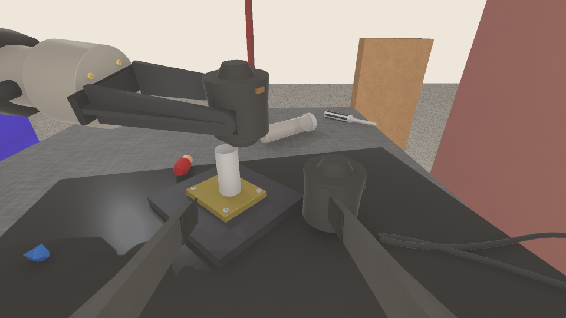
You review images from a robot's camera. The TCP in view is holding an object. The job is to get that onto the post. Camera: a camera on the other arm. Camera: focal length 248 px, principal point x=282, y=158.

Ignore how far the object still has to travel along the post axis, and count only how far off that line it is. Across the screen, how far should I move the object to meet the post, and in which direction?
15.5 mm to the left
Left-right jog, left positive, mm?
15.5 mm
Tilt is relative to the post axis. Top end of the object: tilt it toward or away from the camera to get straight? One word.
away
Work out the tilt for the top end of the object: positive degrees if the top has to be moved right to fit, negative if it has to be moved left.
+1.8°
